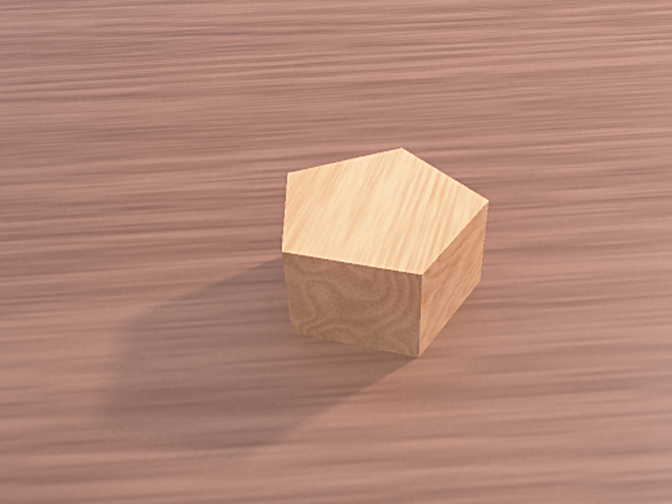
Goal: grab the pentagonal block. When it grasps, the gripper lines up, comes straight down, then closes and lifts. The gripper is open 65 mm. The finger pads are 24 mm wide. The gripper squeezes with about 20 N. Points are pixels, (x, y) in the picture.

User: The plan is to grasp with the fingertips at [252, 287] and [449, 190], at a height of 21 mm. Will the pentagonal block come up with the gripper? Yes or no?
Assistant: Yes
